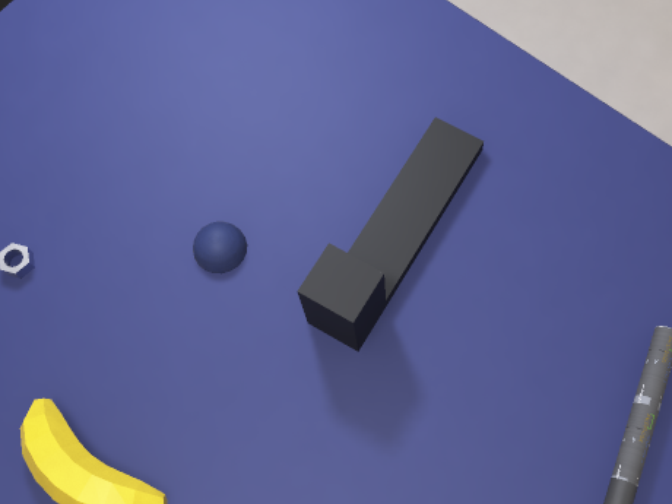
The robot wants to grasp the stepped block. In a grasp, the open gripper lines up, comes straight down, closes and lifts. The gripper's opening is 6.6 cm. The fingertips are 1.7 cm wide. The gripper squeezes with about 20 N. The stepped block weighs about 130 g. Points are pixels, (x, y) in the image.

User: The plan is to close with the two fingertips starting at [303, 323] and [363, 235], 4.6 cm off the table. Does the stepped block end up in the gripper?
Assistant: Yes
